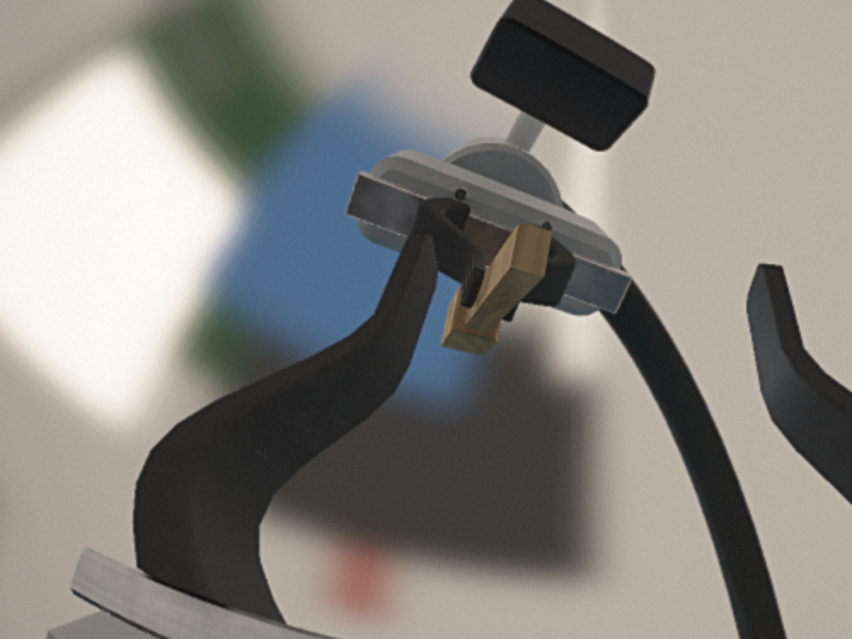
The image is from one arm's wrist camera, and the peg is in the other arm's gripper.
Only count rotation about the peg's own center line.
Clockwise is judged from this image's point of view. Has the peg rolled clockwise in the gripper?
No
